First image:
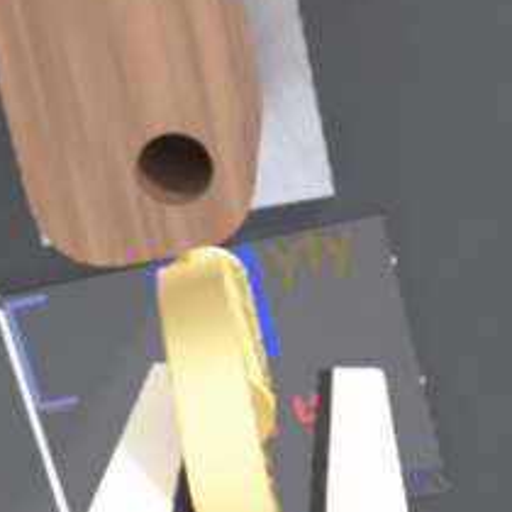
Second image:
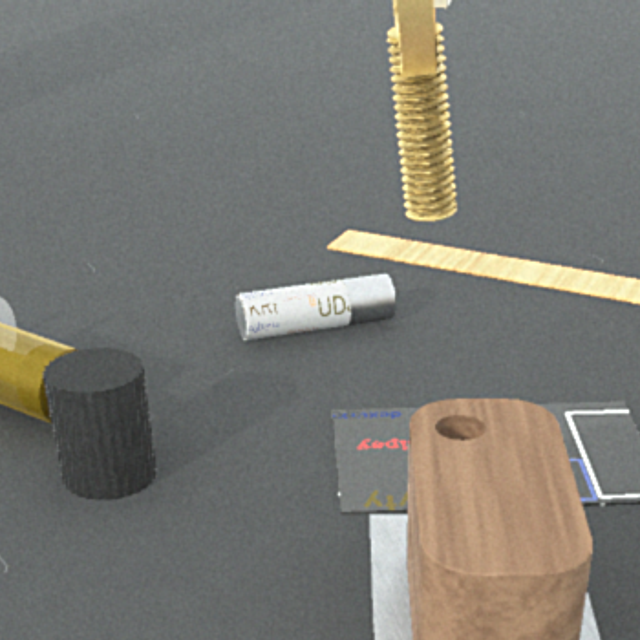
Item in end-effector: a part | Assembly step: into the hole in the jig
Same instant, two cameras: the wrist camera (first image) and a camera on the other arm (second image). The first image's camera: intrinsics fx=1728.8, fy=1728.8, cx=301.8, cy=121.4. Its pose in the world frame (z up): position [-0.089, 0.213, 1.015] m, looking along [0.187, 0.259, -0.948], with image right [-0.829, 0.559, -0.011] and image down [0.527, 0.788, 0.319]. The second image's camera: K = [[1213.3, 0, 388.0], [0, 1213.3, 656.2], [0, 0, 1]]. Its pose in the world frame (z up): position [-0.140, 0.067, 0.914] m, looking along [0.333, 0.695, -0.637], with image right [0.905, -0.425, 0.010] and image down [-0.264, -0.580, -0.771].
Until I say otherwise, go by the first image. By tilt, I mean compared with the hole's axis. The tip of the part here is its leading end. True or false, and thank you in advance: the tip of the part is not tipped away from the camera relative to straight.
False
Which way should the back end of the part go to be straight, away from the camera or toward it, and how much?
Away from the camera, 1.6 degrees.
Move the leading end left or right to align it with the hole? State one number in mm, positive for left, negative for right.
+6.7
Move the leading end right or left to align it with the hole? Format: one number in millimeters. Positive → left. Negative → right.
+6.7
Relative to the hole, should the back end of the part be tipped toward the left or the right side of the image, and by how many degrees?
Toward the left side, 7.2 degrees
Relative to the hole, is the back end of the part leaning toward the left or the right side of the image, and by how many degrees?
Toward the right side, 7.2 degrees
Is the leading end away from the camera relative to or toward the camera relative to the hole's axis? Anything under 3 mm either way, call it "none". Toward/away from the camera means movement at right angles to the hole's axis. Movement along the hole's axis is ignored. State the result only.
toward
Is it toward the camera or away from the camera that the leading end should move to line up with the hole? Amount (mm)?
away, 4.5 mm
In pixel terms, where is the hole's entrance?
[174, 169]
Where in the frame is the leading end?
[205, 284]
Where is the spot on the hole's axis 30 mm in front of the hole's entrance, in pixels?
[155, 252]
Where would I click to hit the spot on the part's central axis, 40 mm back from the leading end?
[232, 456]
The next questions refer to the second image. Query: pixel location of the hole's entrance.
[460, 427]
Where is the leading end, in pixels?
[431, 213]
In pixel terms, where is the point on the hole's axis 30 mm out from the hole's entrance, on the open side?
[467, 294]
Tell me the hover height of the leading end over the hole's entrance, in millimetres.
47.0 mm
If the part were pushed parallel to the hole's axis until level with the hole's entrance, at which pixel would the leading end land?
[424, 431]
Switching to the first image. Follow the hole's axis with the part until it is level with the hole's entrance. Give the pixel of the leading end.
[226, 149]
